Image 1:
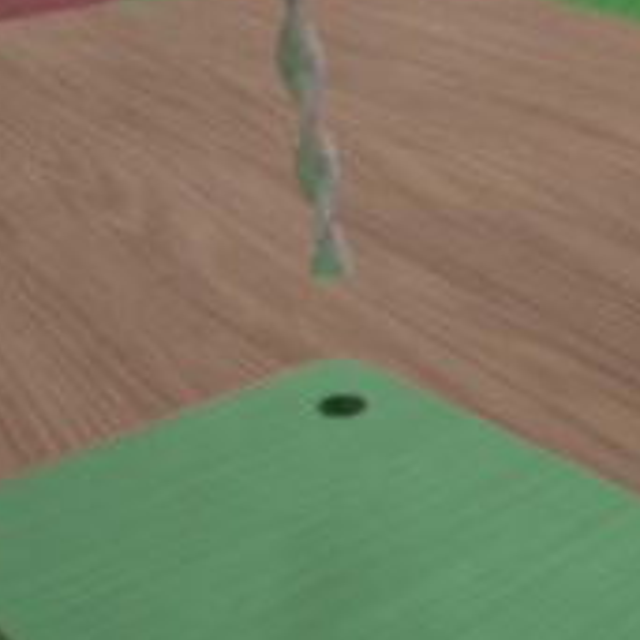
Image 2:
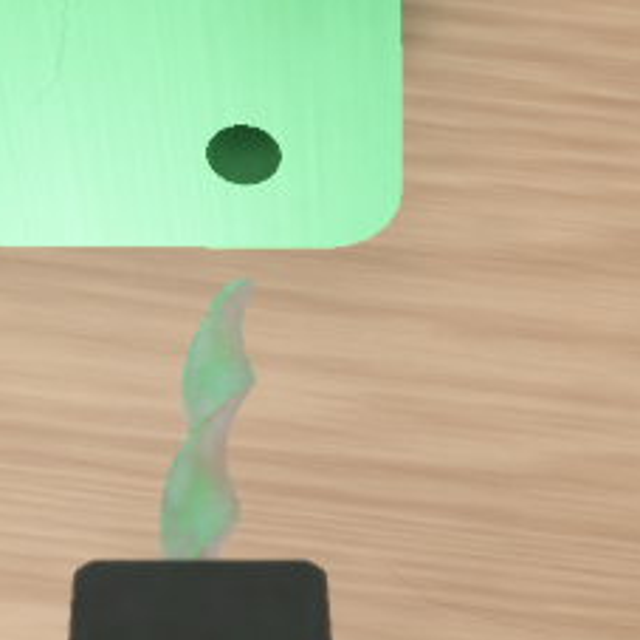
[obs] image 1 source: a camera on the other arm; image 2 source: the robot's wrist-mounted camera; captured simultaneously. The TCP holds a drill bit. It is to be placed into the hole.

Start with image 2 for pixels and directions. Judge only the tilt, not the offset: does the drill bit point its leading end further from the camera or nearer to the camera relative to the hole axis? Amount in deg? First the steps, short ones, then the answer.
Leading end at (230, 300)
20 mm back along its center line: (197, 532)
If it were straight, that would be at (198, 558)
The difference has a component of 24.2 px nearer to the camera
At about 12.13 px/mm, that's 24.2 / 12.13 = 2.0 mm
Its back end leans asin(2.0 / 20) = 6° that way, so its leading end points further from the camera
Answer: Further, 6 degrees
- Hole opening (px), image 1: (341, 405)
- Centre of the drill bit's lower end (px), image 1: (331, 273)
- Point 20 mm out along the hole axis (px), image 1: (330, 224)
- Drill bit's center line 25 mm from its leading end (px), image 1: (295, 31)
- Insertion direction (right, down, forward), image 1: [0.03, 0.91, 0.40]
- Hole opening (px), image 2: (243, 155)
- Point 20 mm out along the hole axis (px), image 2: (217, 359)
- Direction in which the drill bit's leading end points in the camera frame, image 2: [0.10, -0.51, 0.85]
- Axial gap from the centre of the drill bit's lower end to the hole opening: 14.8 mm
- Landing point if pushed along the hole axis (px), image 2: (248, 155)
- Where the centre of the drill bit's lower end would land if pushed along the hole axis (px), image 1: (340, 404)
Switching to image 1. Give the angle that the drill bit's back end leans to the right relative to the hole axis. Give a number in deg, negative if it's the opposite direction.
-5
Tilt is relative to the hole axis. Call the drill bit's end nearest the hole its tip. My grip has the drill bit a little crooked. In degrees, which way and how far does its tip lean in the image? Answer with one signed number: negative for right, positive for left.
-5°
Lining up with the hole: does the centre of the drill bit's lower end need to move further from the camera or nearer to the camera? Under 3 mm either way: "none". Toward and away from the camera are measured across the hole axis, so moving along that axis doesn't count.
none
